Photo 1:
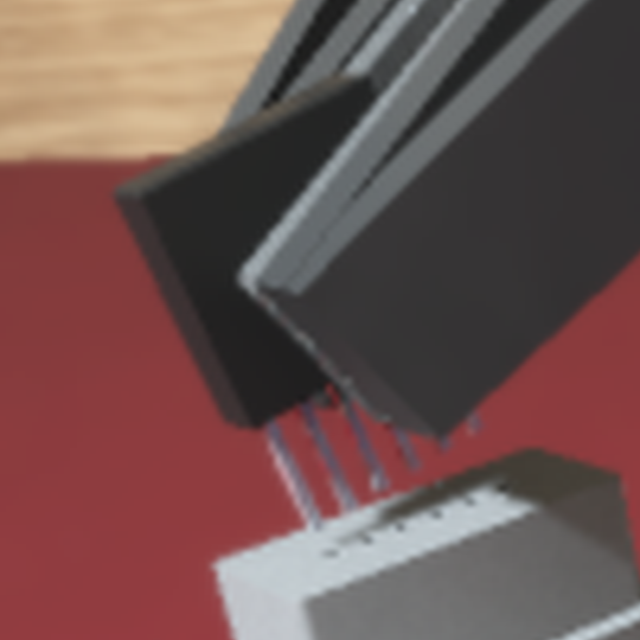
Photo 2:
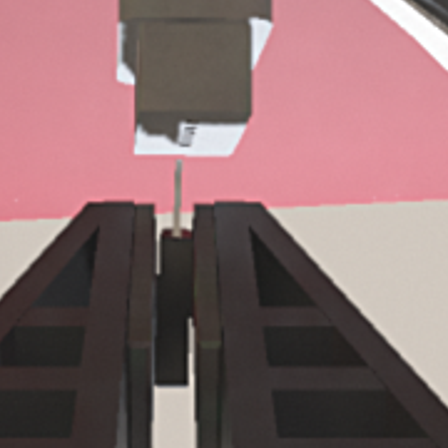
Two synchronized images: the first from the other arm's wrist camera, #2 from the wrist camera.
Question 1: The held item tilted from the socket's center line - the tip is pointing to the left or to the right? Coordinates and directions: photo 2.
Right
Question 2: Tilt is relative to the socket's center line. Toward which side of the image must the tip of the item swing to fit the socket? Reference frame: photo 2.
Left
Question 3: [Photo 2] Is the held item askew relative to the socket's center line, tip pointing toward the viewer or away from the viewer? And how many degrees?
11° toward
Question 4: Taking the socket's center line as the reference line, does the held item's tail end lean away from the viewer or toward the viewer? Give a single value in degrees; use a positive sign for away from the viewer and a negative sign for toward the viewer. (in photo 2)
11
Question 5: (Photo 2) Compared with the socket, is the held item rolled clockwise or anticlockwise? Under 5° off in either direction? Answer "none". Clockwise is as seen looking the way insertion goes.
none
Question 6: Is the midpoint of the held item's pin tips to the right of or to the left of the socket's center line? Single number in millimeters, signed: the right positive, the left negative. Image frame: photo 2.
-1
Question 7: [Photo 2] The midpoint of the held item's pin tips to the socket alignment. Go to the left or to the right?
Right
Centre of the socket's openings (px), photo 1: (420, 519)
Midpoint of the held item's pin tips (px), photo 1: (398, 478)
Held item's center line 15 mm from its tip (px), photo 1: (298, 257)
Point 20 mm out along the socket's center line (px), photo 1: (345, 202)
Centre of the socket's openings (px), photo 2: (188, 134)
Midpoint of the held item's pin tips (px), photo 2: (178, 159)
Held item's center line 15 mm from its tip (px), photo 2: (174, 299)
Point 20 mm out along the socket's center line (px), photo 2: (189, 322)
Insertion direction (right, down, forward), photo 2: [0.00, -0.99, 0.14]
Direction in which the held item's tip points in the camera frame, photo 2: [0.03, -1.00, -0.04]
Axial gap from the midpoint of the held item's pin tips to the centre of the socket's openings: 3 mm
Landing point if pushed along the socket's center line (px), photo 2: (178, 135)
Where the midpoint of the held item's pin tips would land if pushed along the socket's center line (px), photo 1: (407, 517)
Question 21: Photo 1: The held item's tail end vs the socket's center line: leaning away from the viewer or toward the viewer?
Toward
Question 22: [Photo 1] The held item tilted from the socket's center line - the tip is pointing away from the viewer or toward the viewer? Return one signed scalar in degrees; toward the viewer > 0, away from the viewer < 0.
-3
